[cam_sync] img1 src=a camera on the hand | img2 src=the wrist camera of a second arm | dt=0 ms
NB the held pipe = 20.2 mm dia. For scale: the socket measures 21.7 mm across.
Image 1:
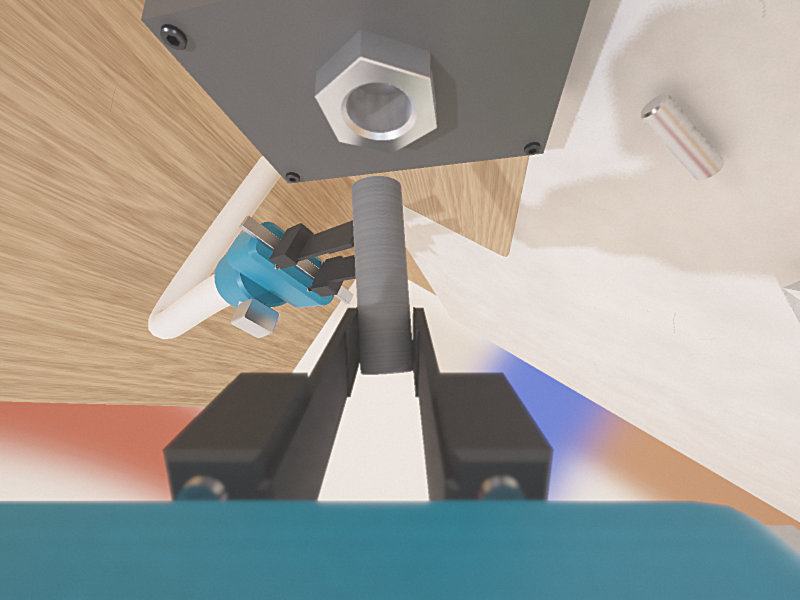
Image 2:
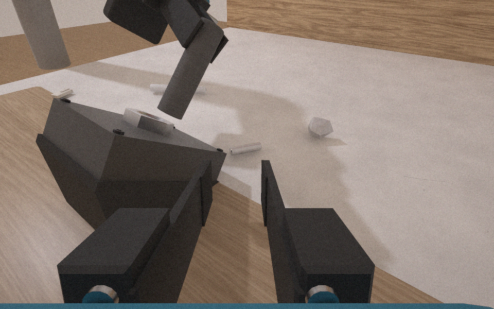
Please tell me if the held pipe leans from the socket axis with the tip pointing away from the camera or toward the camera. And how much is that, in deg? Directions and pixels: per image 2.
Away, 3°
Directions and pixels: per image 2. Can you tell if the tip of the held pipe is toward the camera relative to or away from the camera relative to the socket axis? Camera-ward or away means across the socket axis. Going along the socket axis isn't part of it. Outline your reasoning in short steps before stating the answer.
Image 2: tip at [169, 113], socket at [151, 116]
Image 1: tip at [376, 188], socket at [379, 114]
Let g be the gap along the axis, d the offset away from image 2's camera, and s the offset to the right in image 2
s ≈ 12.5 mm
In image 2 it looks 6.4 mm out along the axis: 0.99 g + 0.1 d = 6.4
In image 1 it looks 26.6 mm out along the axis: 0.75 g - 0.6 d + 0.29 s = 26.6
Solving: g = 9.2 mm, d = -26.8 mm
Answer: Toward
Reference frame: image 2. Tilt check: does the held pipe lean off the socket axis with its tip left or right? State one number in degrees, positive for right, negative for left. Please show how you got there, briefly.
Tip at [169, 113]
50 mm back along its center line: [198, 54]
If it were straight, that would be at [191, 51]
The difference has a component of 7.3 px right
At about 1.4 px/mm, that's 7.3 / 1.4 = 5.2 mm
Its rear end leans asin(5.2 / 50) = 6° that way, so its tip points left
Answer: -6
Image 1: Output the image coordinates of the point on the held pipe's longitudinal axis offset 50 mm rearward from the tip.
[383, 310]
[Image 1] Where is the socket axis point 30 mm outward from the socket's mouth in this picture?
[377, 196]
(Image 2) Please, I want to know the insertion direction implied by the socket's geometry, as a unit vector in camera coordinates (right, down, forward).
[-0.37, 0.92, 0.11]
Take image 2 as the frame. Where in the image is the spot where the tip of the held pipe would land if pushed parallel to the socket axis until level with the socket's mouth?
[165, 124]
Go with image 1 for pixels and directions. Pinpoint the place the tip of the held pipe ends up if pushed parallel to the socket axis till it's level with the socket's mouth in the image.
[376, 168]
